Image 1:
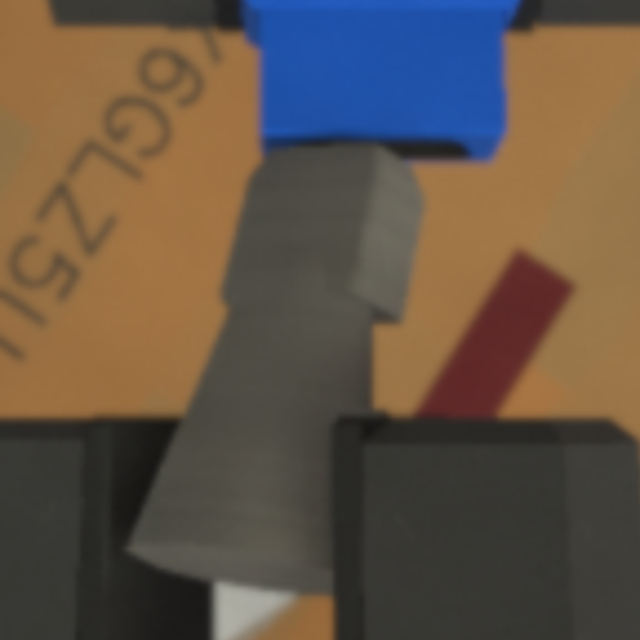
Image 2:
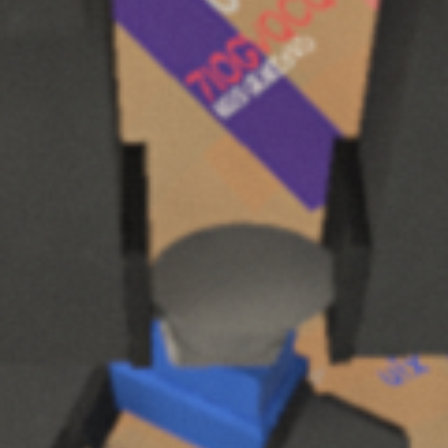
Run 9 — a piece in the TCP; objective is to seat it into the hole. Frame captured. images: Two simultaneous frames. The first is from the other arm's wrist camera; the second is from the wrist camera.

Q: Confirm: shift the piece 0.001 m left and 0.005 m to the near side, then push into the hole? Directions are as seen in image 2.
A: No. That move goes the wrong way. Tilt the piece's rear end 5° left and 16° to the far side, pivoting on its tip. Roll it 31° clockwise, as seen from its rear end. Shift the piece 0.001 m left and 0.005 m to the far side. Then push it straight in.
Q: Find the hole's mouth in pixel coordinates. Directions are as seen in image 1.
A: (380, 150)
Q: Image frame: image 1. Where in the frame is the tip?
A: (334, 159)
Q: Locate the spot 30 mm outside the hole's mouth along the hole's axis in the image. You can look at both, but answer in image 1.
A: (388, 558)
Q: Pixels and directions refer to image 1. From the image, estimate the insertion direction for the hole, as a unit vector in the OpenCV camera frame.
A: [0.00, -0.94, 0.34]
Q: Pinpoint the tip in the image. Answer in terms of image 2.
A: (220, 348)
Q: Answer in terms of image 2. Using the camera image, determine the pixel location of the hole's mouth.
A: (207, 318)
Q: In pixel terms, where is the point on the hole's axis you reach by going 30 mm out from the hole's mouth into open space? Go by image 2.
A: (200, 169)
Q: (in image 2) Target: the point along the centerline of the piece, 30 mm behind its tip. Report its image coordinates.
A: (244, 279)
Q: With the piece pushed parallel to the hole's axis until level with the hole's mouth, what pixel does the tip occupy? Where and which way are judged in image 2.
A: (221, 354)
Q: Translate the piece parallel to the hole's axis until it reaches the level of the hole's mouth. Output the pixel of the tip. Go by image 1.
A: (334, 139)
